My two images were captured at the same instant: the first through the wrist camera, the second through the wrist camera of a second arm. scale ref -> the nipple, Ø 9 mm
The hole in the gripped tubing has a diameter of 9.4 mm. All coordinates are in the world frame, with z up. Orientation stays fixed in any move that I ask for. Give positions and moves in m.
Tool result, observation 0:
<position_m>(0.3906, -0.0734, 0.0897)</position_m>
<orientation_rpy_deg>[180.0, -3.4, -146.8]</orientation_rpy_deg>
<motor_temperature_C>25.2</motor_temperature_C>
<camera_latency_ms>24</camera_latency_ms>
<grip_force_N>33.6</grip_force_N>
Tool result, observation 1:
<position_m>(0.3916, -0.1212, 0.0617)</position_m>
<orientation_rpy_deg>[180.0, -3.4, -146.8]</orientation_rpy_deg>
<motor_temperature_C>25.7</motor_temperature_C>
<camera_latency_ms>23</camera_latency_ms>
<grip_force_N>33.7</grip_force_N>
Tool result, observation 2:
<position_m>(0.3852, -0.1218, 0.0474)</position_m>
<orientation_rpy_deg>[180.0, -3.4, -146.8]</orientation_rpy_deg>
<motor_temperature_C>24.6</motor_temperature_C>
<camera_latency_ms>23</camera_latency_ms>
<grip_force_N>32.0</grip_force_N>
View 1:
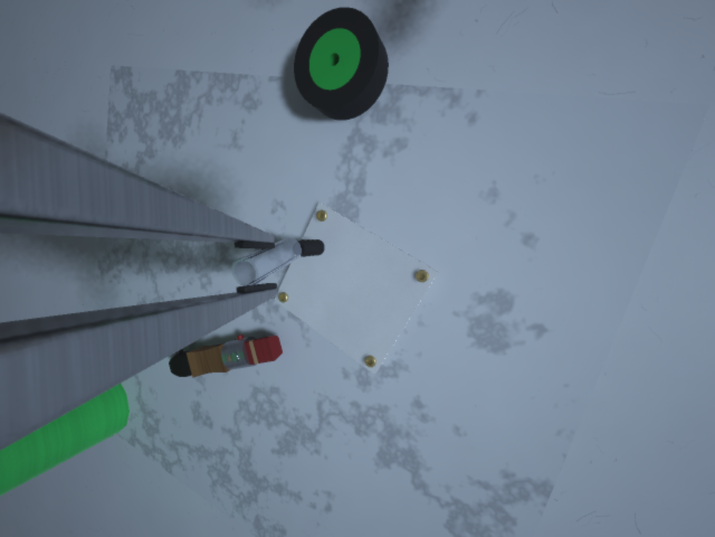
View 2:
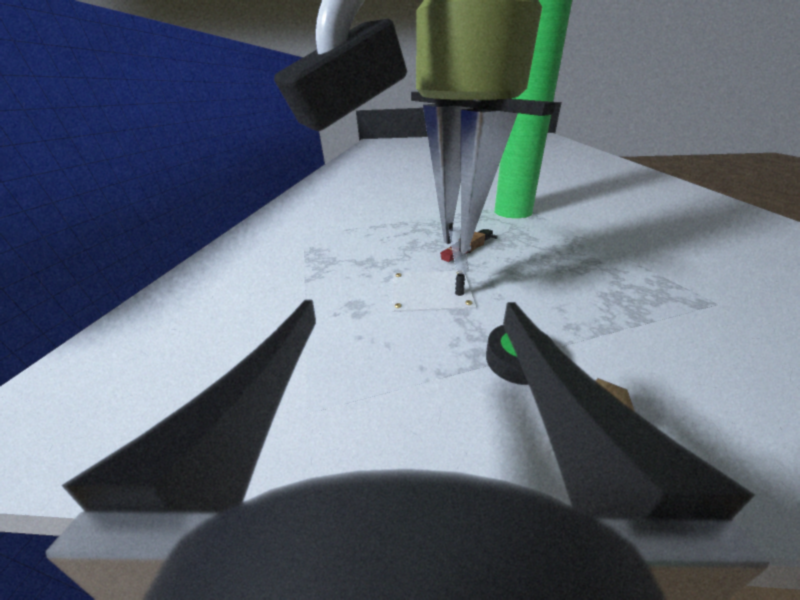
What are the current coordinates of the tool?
(0.3852, -0.1218, 0.0474)

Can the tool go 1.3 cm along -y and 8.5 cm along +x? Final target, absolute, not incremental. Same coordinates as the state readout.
(0.4702, -0.1348, 0.0474)
